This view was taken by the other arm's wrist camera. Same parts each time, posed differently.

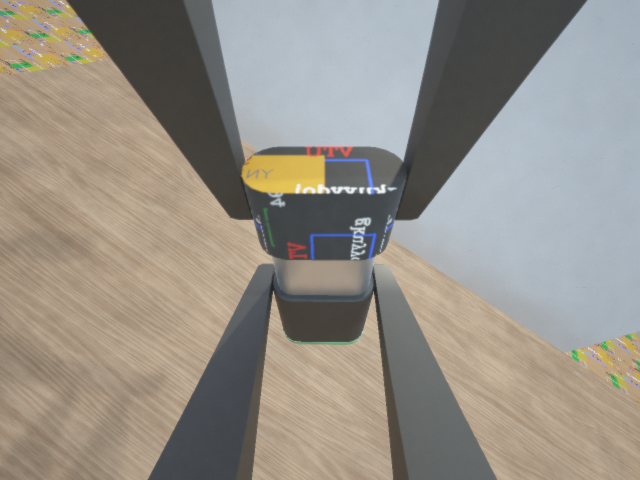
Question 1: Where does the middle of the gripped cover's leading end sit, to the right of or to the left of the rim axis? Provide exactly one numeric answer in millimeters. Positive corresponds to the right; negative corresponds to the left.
0

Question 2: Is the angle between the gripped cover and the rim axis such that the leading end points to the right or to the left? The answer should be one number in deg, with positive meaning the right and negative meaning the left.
0

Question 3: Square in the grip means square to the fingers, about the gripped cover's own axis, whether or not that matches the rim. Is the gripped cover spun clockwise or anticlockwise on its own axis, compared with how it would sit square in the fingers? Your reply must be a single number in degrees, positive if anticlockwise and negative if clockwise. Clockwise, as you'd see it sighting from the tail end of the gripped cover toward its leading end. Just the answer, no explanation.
0

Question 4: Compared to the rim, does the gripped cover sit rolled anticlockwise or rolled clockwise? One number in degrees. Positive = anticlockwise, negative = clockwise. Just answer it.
0

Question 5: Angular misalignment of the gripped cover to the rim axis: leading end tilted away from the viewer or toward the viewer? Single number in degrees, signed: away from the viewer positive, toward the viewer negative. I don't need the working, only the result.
0
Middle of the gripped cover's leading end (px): (323, 235)
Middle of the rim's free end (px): (323, 242)

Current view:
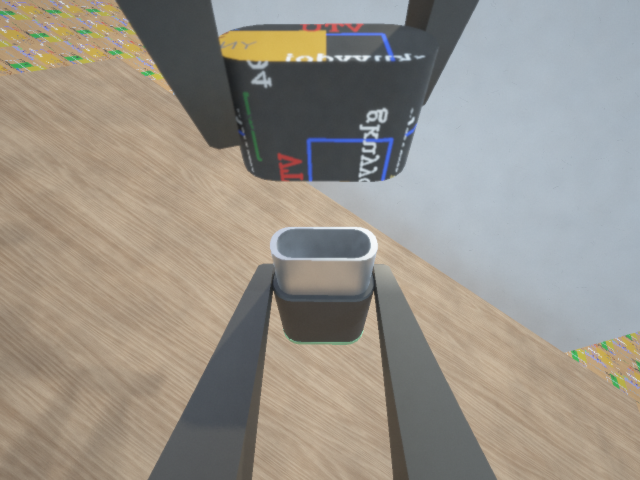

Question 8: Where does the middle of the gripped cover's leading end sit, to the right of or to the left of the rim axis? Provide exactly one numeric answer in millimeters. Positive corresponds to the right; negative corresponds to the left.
0

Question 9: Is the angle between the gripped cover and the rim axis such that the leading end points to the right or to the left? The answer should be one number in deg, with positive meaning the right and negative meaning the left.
0

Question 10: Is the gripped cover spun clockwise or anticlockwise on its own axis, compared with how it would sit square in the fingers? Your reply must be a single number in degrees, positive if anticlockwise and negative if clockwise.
-24

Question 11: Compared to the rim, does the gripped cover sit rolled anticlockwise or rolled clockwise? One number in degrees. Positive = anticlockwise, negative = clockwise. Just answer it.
0

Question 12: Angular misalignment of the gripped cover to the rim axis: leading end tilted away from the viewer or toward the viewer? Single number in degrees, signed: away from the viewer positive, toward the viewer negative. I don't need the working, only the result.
3
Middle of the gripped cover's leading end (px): (324, 157)
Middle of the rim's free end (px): (323, 242)

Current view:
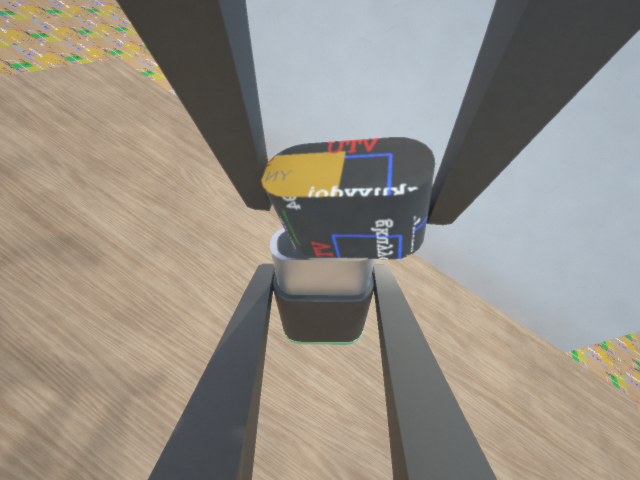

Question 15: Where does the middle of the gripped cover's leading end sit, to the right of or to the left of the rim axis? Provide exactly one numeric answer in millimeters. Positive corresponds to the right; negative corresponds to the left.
9

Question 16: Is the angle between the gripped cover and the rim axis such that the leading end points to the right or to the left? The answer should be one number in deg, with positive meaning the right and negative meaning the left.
11

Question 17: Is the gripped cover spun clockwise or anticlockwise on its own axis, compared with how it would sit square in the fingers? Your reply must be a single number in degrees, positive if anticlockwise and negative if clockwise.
-3

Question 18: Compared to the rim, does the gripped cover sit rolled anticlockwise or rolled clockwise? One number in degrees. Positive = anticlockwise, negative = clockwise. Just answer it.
-10

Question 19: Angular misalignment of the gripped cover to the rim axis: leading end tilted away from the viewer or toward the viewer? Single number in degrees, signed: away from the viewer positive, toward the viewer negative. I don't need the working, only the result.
5
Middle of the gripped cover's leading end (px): (354, 231)
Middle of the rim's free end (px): (323, 242)

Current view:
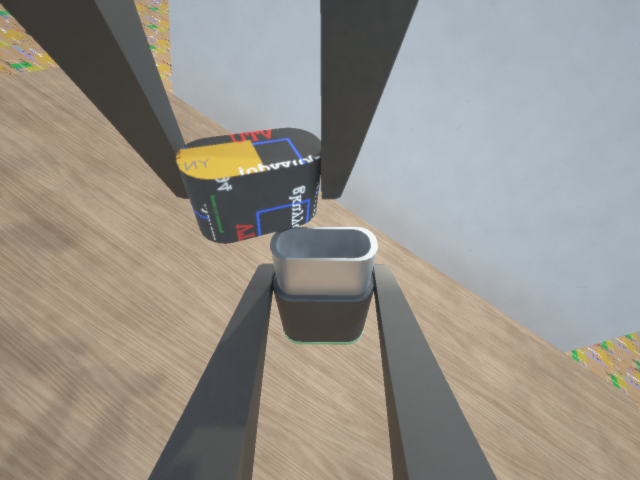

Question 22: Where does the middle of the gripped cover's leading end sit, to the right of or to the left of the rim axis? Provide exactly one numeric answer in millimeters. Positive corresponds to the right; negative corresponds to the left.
-18

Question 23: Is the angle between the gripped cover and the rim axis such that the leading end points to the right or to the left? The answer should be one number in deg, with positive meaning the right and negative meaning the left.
-6

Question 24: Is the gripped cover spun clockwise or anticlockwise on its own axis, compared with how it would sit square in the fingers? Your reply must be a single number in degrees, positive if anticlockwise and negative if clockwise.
25

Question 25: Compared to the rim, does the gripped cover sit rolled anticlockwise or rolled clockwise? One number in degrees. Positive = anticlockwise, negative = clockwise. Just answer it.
25

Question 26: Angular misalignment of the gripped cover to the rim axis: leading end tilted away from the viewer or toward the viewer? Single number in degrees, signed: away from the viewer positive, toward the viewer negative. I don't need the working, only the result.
1
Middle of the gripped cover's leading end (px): (260, 214)
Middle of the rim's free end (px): (323, 242)

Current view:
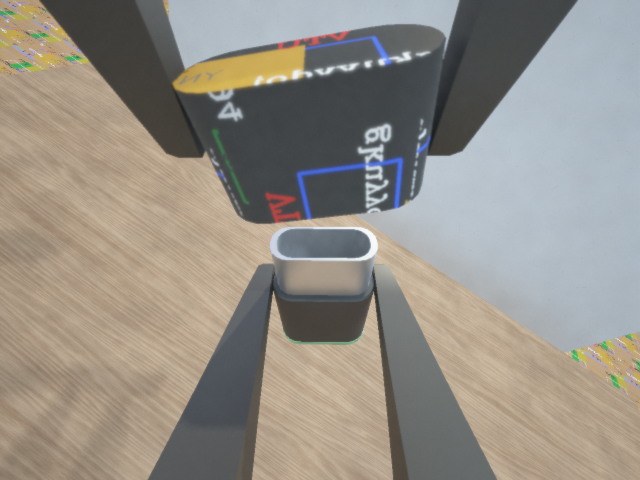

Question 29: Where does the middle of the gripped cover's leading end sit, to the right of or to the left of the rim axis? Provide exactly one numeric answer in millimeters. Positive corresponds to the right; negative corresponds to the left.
0

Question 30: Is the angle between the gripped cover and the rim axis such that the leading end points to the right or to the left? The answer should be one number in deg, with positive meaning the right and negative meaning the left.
8

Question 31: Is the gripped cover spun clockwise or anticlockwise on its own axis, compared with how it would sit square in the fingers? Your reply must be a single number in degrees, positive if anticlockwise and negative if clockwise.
1

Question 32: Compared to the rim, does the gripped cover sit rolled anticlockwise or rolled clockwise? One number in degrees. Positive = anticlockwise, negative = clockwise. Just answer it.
2

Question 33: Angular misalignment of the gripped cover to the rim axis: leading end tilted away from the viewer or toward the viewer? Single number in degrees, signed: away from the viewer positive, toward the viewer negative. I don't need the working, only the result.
-1
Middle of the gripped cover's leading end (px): (324, 187)
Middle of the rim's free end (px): (323, 242)

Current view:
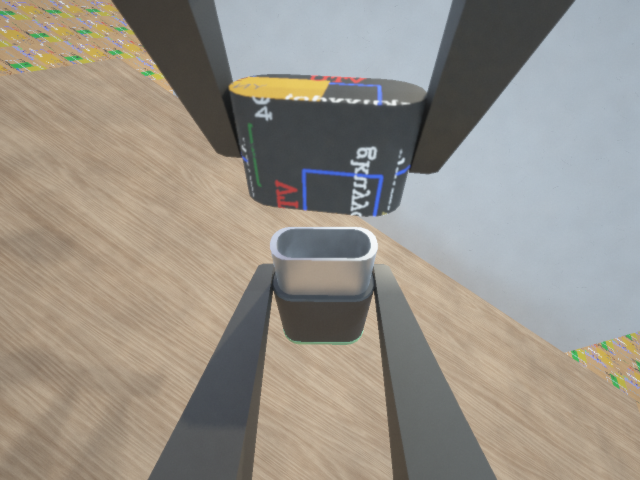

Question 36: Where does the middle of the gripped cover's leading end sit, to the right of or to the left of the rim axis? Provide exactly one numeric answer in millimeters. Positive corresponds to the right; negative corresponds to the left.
0

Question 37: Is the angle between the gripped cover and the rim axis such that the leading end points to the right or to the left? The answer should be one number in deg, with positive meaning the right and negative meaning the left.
-1

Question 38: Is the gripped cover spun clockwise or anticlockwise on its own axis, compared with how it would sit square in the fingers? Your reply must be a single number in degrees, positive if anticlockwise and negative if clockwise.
0

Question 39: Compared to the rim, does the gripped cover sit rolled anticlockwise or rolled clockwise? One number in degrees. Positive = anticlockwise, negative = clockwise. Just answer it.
-8

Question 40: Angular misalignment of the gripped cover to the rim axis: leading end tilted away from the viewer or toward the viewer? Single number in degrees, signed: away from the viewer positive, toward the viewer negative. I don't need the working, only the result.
-7
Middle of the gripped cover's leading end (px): (323, 191)
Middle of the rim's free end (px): (323, 242)

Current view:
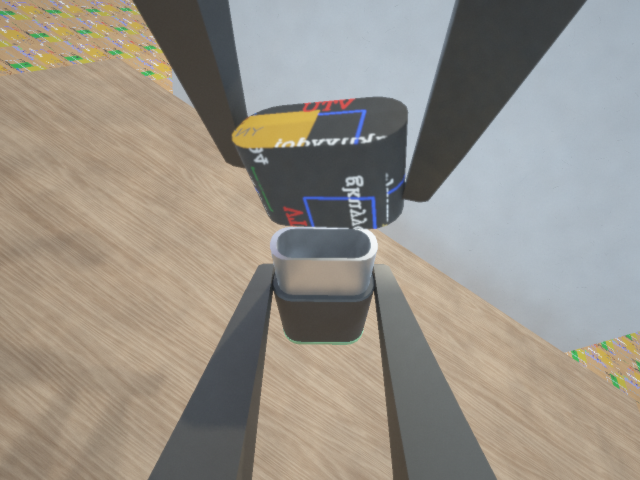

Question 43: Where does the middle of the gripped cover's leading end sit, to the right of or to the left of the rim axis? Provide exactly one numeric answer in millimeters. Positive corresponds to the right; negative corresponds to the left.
2

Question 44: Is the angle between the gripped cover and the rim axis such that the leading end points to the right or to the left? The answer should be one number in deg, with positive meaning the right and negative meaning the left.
11

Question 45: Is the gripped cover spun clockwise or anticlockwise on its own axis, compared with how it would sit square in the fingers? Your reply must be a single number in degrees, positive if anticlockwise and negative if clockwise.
5

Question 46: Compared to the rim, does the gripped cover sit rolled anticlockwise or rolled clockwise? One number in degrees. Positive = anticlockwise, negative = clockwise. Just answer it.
-13
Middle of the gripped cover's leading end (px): (332, 203)
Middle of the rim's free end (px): (323, 242)

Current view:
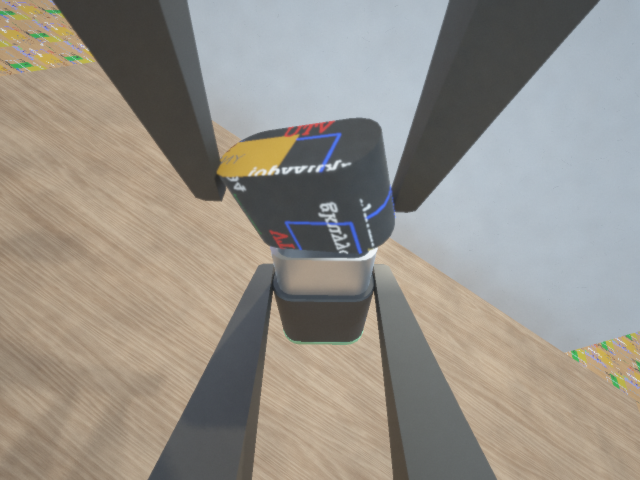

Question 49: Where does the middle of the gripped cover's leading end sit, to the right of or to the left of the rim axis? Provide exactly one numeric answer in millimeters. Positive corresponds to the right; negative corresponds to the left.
0

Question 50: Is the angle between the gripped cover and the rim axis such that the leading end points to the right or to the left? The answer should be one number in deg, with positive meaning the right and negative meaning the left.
17

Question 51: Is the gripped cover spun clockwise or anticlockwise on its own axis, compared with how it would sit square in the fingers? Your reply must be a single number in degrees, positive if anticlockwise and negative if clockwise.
-19

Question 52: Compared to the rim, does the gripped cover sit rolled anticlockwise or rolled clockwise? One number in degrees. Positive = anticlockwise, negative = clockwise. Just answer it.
-19

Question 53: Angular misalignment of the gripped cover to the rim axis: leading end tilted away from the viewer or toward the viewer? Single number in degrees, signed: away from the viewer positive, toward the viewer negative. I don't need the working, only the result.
-2
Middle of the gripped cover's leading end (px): (323, 224)
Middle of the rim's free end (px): (323, 242)
